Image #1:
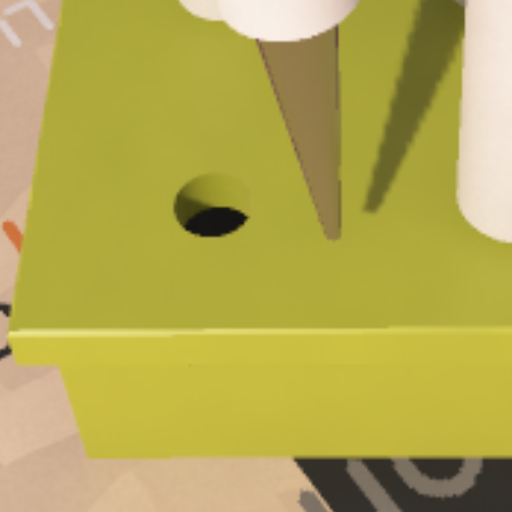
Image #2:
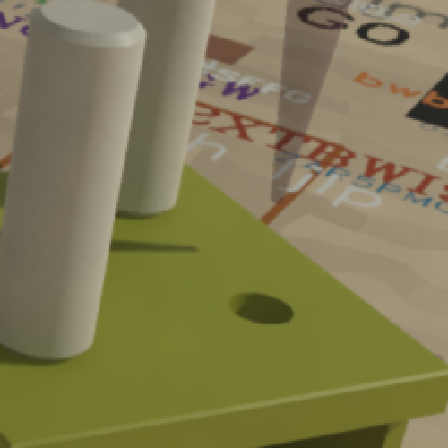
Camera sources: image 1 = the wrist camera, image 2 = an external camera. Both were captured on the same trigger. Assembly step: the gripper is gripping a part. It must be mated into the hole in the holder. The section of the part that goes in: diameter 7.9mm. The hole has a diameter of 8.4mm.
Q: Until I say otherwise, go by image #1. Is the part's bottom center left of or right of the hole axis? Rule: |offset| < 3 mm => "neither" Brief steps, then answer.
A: Bottom at [333, 234], hole at [213, 204]
Gap along the axis ≈ 7.6 mm
Pushed straight in, it lands at [335, 278]
Its miss has a component of 113.9 px right
Scale that way ≈ 9.69 px/mm
Offset = 113.9 / 9.69 = 11.8 mm
So: right

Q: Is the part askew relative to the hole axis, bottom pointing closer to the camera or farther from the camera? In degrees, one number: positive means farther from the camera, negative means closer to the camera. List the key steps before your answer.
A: Bottom at [333, 234]
20 mm back along its center line: [306, 84]
If it were straight, that would be at [326, 99]
The difference has a component of 18.5 px farther from the camera
At about 8.66 px/mm, that's 18.5 / 8.66 = 2.1 mm
Its top leans asin(2.1 / 20) = 6° that way, so its bottom points closer to the camera
So: -6

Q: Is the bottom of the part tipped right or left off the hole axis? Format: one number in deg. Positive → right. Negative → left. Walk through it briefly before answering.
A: Bottom at [333, 234]
20 mm back along its center line: [306, 84]
If it were straight, that would be at [326, 99]
The difference has a component of 17.5 px left
At about 11.37 px/mm, that's 17.5 / 11.37 = 1.5 mm
Its top leans asin(1.5 / 20) = 4° that way, so its bottom points right
So: 4

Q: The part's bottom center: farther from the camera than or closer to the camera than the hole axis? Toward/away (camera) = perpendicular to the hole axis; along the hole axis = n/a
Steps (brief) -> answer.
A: Image #1: bottom at [333, 234], hole at [213, 204]
Image #2: bottom at [276, 200], hole at [260, 308]
Let g be the gap along the axis, d the offset away from image #1's camera, and s the offset to the right in image #1
s ≈ 11.8 mm
In image #1 it looks -4.6 mm out along the axis: 0.6 g + 0.8 d - 0.05 s = -4.6
In image #2 it looks 13.8 mm out along the axis: 0.9 g - 0.31 d + 0.29 s = 13.8
Solving: g = 7.8 mm, d = -10.9 mm
So: closer
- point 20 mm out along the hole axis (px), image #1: [194, 79]
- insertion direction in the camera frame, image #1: [0.06, 0.66, 0.75]
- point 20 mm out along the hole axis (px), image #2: [296, 156]
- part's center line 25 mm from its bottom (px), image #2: [315, 16]
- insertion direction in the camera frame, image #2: [-0.14, 0.80, 0.59]
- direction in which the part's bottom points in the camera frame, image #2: [-0.09, 0.72, 0.69]
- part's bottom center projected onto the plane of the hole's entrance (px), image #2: [264, 254]
